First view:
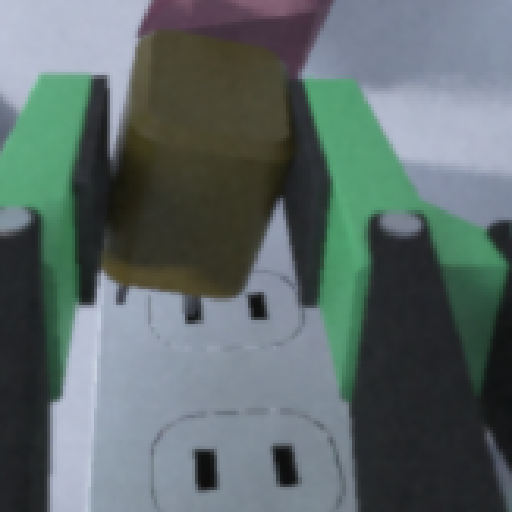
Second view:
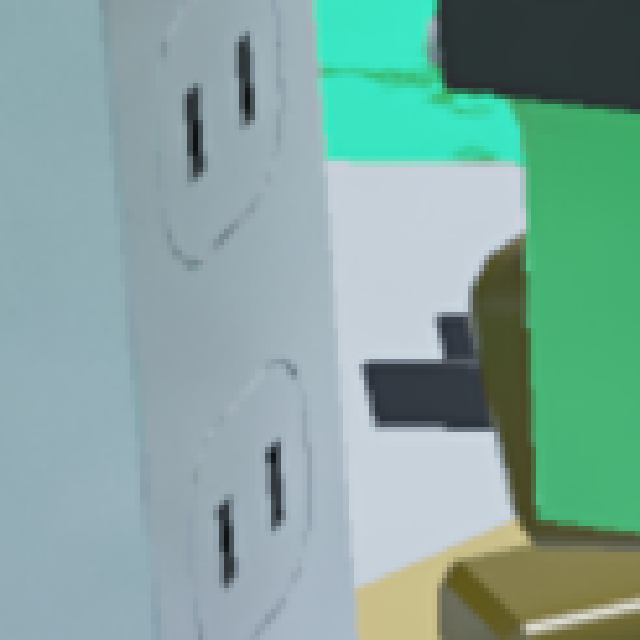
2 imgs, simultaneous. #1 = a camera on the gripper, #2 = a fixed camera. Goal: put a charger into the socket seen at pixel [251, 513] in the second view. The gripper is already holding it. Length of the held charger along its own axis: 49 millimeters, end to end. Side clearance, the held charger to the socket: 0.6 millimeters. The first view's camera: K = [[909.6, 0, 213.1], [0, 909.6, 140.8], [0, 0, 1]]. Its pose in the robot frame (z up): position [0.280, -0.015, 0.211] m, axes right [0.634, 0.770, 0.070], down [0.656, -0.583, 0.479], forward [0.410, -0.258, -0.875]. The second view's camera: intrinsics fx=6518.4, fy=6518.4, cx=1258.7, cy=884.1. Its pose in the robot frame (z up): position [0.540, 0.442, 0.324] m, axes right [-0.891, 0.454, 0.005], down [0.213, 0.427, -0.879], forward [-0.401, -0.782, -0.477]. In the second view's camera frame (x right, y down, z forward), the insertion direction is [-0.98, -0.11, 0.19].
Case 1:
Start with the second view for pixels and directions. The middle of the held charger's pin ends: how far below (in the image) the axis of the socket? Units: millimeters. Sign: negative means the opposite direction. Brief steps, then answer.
Tip at (405, 370), socket at (251, 513)
Gap along the axis ≈ 10.6 mm
Pushed straight in, it lands at (296, 359)
Its miss has a component of 158.3 px toward the top of the picture
Scale that way ≈ 10.91 px/mm
Offset = 158.3 / 10.91 = 14.5 mm
Answer: -14.5
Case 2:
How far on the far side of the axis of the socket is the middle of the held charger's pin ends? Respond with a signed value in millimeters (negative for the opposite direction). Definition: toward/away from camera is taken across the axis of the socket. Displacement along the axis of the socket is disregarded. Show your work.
The second view: tip at (405, 370), socket at (251, 513)
The first view: tip at (155, 297), socket at (225, 307)
Let g be the gap along the axis, d the offset away from the second view's camera, and s the offset downward in the second view
s ≈ -14.5 mm
In the second view it looks 12.7 mm out along the axis: 0.94 g + 0.34 d = 12.7
In the first view it looks -12.8 mm across the axis (right is positive): -0.93 d + 0.36 s = -12.8
Solving: g = 10.6 mm, d = 8.2 mm
Answer: 8.2
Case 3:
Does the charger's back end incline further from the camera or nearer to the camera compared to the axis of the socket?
nearer
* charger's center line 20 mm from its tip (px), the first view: (177, 219)
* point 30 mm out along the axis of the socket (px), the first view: (227, 176)
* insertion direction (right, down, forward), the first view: [0.00, 0.88, 0.48]
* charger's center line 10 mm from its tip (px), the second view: (496, 370)
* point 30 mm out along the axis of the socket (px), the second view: (565, 546)
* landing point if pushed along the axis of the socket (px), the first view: (156, 343)
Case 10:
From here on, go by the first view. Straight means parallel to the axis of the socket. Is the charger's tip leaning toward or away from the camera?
It's leaning away from the camera.
